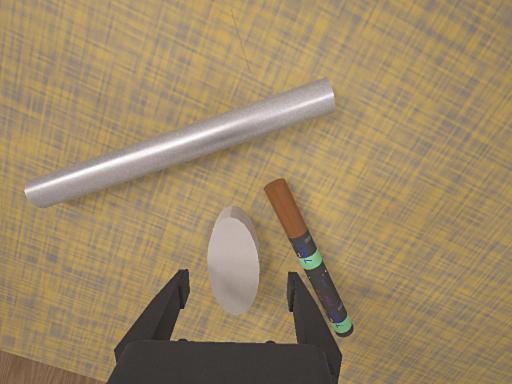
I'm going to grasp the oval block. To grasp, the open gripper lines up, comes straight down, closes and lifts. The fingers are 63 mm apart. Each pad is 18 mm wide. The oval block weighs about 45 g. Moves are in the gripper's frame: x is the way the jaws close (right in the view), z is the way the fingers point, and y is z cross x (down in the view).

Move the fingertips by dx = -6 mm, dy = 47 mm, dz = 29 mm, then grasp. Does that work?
No.

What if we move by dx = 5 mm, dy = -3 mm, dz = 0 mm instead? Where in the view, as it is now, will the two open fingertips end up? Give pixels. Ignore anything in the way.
[197, 276] and [295, 278]

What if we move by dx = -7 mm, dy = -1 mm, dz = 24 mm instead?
[188, 257] and [274, 259]

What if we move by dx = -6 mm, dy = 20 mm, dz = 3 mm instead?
[183, 302] and [276, 305]

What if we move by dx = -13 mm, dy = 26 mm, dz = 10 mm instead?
[176, 302] and [265, 304]

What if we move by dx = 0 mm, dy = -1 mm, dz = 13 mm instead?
[193, 268] and [285, 270]

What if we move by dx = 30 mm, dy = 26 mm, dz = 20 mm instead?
[238, 293] and [322, 295]

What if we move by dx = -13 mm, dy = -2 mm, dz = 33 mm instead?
[182, 250] and [265, 252]
